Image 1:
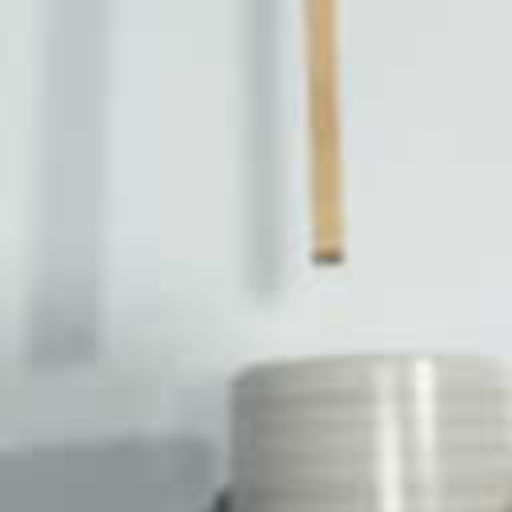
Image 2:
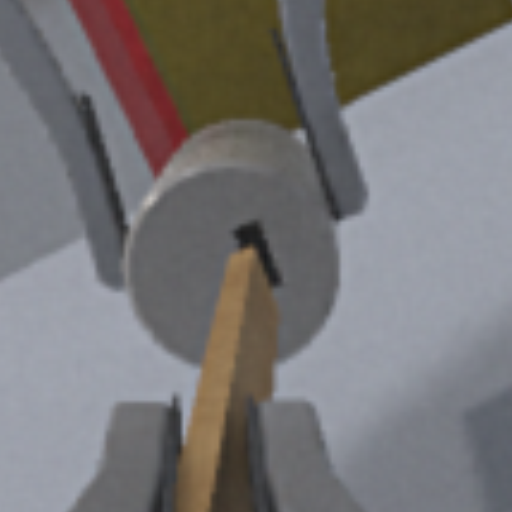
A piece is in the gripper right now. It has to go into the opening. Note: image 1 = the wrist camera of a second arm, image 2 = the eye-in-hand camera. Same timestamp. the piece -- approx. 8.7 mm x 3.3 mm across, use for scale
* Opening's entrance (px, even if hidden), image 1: (329, 368)
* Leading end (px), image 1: (328, 258)
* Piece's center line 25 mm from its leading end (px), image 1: (320, 38)
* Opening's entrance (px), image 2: (257, 257)
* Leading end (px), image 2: (254, 283)
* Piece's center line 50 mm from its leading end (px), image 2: (233, 421)
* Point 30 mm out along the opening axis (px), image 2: (248, 318)
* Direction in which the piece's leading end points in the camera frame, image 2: [0.10, -0.08, 0.99]
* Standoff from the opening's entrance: 12 mm
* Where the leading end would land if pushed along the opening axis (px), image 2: (257, 262)
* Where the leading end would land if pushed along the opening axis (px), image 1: (331, 368)
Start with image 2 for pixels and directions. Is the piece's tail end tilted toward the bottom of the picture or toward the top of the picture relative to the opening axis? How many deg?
0°
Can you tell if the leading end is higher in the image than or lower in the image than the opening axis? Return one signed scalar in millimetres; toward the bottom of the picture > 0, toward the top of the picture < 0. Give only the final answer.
1
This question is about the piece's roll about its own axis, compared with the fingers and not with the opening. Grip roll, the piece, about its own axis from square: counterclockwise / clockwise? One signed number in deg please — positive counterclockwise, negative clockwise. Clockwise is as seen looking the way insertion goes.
21
